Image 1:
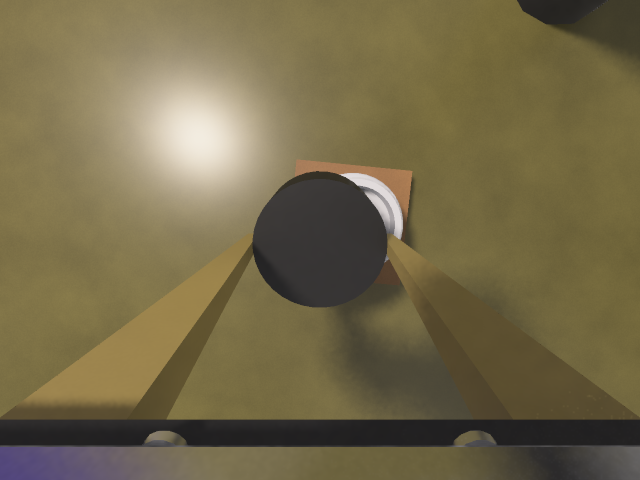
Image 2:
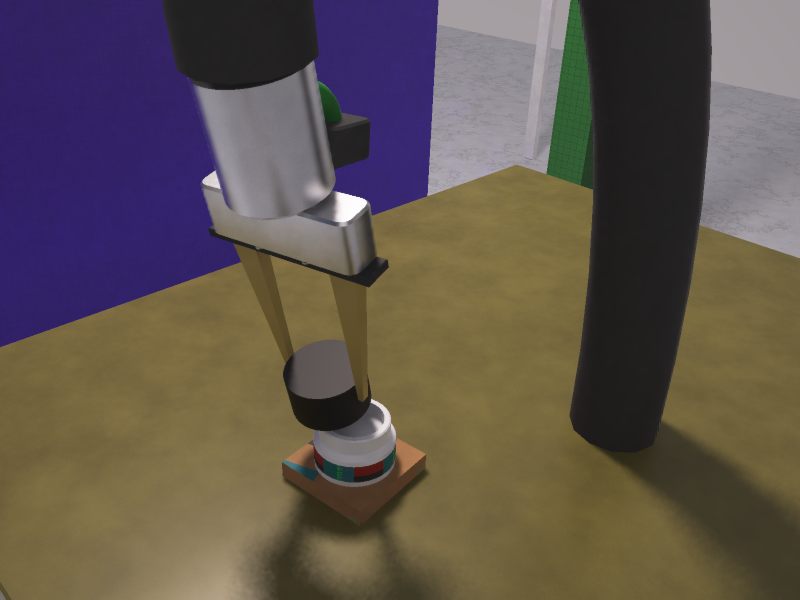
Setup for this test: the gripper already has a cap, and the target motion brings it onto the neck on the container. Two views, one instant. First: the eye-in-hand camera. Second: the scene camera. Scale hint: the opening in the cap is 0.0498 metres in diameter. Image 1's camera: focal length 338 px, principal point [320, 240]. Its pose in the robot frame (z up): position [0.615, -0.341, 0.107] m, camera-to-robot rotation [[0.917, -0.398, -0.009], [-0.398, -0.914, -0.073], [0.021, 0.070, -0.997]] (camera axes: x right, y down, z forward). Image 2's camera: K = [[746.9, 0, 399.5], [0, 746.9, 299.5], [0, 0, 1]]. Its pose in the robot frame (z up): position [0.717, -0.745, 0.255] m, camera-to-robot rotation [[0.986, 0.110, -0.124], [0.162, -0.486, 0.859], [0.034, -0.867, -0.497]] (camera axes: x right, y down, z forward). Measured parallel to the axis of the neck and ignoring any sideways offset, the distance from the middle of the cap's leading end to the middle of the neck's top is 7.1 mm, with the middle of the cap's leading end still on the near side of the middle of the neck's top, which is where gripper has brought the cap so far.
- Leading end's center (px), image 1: [320, 227]
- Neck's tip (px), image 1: [356, 224]
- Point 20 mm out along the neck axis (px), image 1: [361, 226]
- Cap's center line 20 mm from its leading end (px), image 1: [320, 238]
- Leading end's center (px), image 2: [331, 400]
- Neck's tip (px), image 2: [355, 417]
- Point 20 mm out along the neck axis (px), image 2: [355, 394]
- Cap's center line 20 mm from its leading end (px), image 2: [327, 380]
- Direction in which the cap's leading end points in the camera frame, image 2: [0.10, 0.76, 0.64]
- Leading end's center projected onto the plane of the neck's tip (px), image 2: [332, 408]
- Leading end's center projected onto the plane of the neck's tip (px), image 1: [319, 226]
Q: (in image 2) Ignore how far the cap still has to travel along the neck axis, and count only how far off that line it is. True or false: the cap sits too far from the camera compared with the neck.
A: True
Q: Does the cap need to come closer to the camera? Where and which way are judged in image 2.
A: Yes.
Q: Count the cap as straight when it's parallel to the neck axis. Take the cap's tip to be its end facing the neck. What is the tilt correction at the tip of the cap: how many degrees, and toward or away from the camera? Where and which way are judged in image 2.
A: 10° toward the camera
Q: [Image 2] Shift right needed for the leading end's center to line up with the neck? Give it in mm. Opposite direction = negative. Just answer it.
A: 15.6
